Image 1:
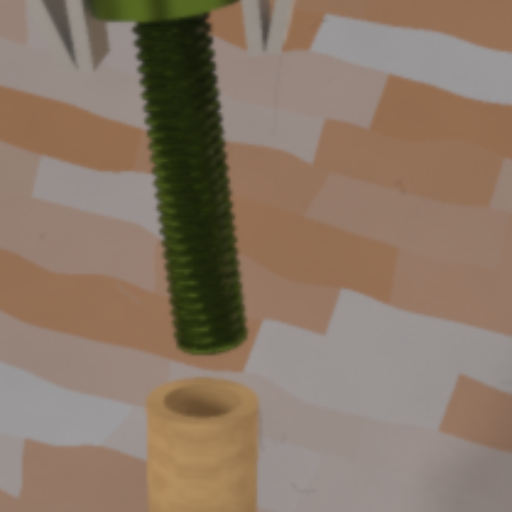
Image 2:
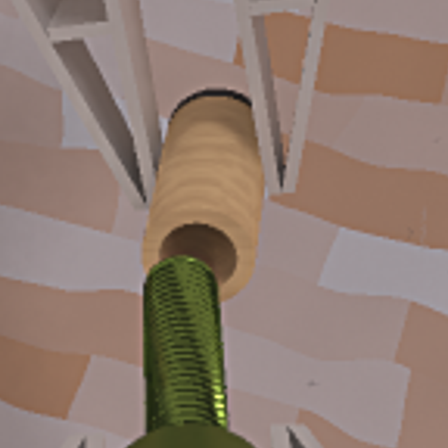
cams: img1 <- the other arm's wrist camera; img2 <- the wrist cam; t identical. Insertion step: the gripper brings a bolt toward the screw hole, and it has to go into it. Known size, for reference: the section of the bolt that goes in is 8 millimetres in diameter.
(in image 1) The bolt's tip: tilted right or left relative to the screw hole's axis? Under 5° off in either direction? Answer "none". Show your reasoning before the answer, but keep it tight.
Tip at (211, 341)
30 mm back along its center line: (175, 59)
If it were straight, that would be at (212, 57)
The difference has a component of 36.8 px left
At about 10.25 px/mm, that's 36.8 / 10.25 = 3.6 mm
Its rear end leans asin(3.6 / 30) = 7° that way, so its tip points right
So: Right

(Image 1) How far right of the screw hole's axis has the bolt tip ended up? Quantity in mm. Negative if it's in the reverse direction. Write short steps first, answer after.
Tip at (211, 341), screw hole at (202, 400)
Gap along the axis ≈ 7.4 mm
Pushed straight in, it lands at (211, 404)
Its miss has a component of 9.3 px right
Scale that way ≈ 9.22 px/mm
Offset = 9.3 / 9.22 = 1.0 mm
So: 1.0

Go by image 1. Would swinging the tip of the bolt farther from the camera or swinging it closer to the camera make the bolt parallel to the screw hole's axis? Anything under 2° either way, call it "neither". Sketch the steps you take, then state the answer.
If it were straight, the bolt would be seen about 67° from end-on
It's seen about 68° from end-on
Its rear end leans 68 - 67 = 1° farther from the camera, so its tip points closer to the camera
So: neither

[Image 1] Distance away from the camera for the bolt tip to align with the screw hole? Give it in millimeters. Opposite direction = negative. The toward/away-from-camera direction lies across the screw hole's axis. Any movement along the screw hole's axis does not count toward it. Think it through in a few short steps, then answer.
Image 1: tip at (211, 341), screw hole at (202, 400)
Image 2: tip at (180, 286), screw hole at (197, 257)
Let g be the gap along the axis, d the offset away from image 1's camera, and s the offset to the right in image 1
s ≈ 1.0 mm
In image 1 it looks 6.3 mm out along the axis: 0.91 g + 0.42 d = 6.3
In image 2 it looks 3.3 mm out along the axis: 0.52 g + 0.81 d + 0.26 s = 3.3
Solving: g = 7.4 mm, d = -1.0 mm
So: 1.0
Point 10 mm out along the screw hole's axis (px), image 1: (202, 314)
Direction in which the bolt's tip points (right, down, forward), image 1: [0.13, 0.88, 0.45]
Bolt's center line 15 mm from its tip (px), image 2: (184, 366)
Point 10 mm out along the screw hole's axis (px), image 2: (189, 307)
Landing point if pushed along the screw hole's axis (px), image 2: (187, 250)

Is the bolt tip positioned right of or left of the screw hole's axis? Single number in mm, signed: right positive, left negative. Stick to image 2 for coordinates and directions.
-1.3

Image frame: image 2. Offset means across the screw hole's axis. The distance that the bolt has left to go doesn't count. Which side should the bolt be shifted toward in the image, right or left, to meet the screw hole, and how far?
Right, 1.3 mm

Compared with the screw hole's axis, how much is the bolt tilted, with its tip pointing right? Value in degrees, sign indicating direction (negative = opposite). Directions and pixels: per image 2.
-7
